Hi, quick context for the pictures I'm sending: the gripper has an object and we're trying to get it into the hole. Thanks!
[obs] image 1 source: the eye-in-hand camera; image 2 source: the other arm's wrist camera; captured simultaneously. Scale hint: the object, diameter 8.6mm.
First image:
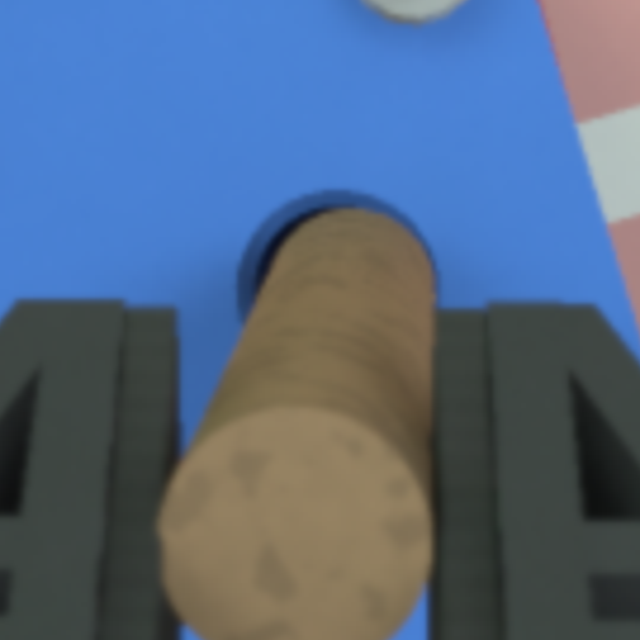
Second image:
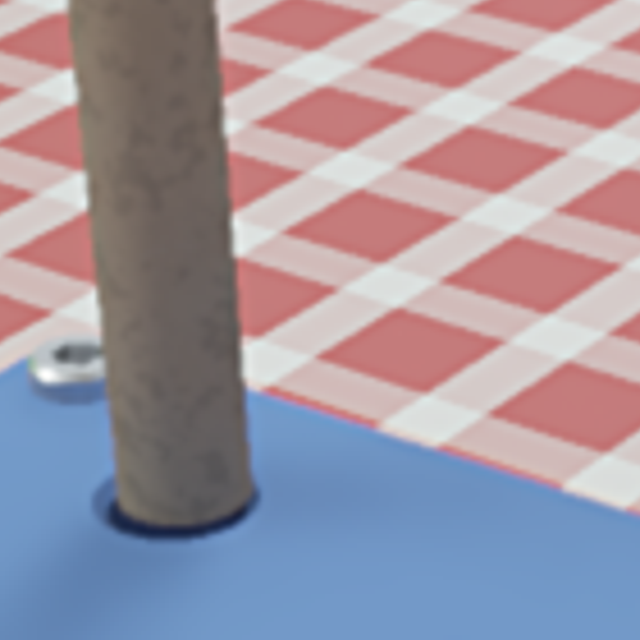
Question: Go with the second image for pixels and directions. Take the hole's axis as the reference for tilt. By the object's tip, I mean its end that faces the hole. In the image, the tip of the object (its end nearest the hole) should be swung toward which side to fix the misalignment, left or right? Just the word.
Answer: left
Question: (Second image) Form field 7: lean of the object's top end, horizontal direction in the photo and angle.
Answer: Left, 1.9°
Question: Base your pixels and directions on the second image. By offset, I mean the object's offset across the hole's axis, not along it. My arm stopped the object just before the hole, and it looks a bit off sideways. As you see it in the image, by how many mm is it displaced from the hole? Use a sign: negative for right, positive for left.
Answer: -1 mm
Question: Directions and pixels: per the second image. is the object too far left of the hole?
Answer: no
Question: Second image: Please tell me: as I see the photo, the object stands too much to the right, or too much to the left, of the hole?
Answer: Too much to the right
